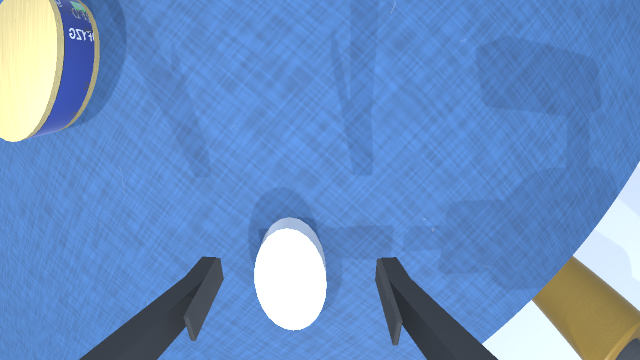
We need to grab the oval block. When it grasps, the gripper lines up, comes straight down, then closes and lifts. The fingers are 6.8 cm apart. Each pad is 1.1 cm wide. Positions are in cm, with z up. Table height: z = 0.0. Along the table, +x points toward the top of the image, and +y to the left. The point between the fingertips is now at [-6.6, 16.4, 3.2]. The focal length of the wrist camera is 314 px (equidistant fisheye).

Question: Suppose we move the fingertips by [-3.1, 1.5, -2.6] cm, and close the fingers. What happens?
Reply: It's held firmly, and lifts cleanly.

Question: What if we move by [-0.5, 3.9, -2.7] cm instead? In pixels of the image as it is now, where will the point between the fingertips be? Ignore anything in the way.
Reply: [228, 248]

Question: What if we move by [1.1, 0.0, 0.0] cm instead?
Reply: [296, 248]

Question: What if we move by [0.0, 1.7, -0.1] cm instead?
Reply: [259, 267]

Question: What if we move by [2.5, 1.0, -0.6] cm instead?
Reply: [272, 212]
